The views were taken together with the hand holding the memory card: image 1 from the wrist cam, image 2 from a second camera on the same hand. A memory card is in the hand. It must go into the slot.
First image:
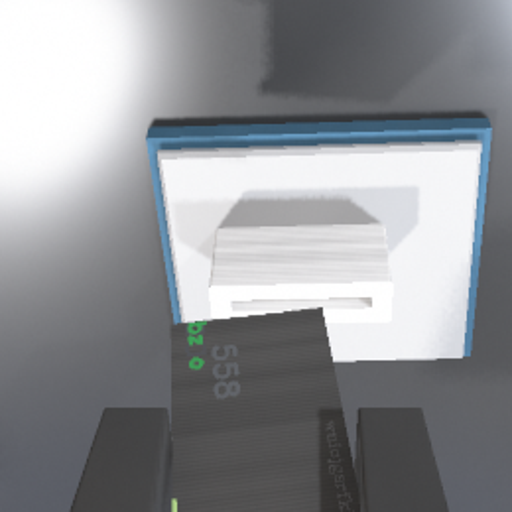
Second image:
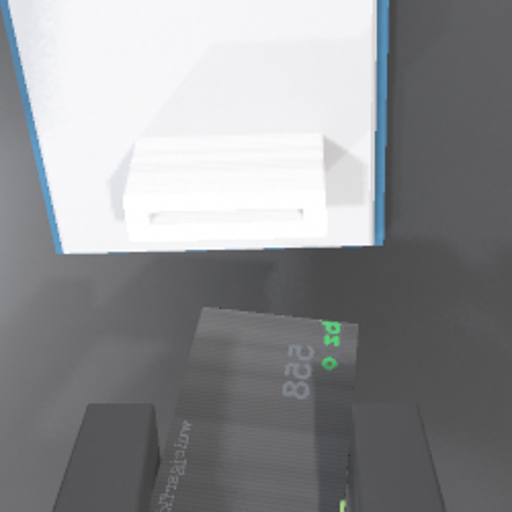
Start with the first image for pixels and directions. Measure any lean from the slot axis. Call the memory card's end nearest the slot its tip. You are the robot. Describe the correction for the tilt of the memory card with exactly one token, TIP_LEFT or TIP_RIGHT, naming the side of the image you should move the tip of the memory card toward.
TIP_RIGHT
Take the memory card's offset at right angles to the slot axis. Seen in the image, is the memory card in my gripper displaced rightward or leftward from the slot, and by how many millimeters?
Leftward, 8.9 mm
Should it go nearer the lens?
No
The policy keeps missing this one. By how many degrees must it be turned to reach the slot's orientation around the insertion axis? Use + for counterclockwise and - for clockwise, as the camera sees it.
2°
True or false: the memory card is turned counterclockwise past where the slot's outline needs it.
False
